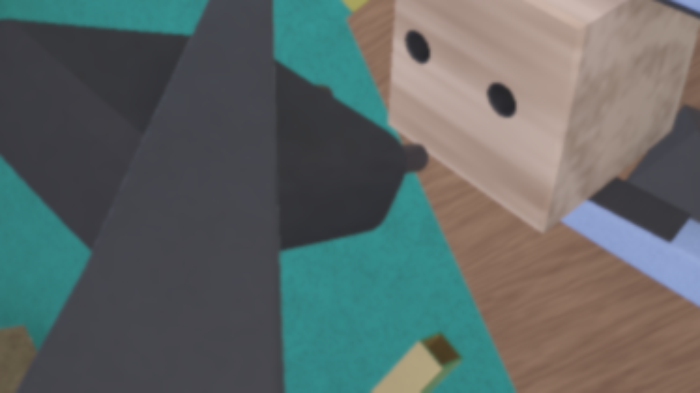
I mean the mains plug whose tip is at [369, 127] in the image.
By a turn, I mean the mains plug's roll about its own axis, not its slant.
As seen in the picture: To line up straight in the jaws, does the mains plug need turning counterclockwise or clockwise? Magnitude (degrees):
1.9 degrees counterclockwise
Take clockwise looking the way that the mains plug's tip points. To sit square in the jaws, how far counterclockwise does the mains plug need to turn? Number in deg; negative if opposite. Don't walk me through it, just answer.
1.9
